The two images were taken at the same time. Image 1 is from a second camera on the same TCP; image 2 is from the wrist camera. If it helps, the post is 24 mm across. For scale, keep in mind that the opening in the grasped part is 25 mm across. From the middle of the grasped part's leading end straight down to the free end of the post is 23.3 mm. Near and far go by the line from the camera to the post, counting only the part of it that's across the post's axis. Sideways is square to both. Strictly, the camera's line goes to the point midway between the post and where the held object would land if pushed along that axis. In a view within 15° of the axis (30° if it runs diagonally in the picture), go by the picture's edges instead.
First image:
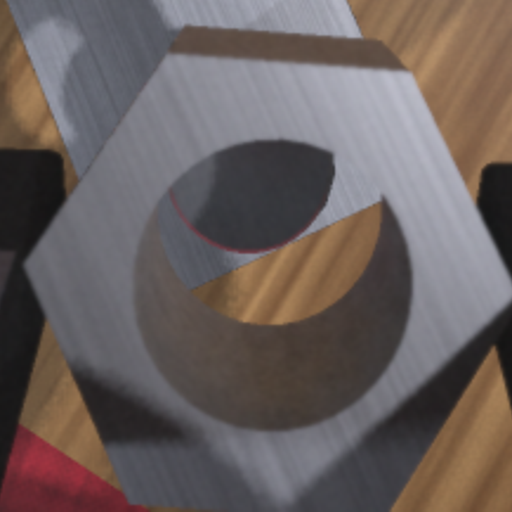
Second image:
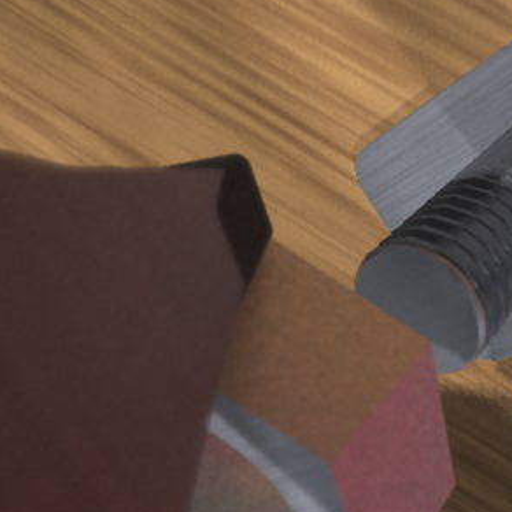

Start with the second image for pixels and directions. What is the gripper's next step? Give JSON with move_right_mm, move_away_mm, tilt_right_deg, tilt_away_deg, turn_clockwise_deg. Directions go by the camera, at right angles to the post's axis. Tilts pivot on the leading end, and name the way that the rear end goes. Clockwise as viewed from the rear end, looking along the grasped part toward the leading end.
{"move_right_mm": 3.1, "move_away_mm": 0.7, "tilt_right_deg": -1, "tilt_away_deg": 2, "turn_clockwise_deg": 0}
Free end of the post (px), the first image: (248, 167)
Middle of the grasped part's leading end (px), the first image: (269, 207)
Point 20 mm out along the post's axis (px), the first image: (245, 212)
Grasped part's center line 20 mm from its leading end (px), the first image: (272, 281)
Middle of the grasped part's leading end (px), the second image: (314, 390)
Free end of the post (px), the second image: (415, 315)
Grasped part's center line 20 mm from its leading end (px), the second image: (213, 496)
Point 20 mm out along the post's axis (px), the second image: (343, 393)
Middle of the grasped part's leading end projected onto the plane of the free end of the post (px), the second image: (402, 299)
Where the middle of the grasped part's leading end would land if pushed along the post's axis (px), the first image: (269, 155)
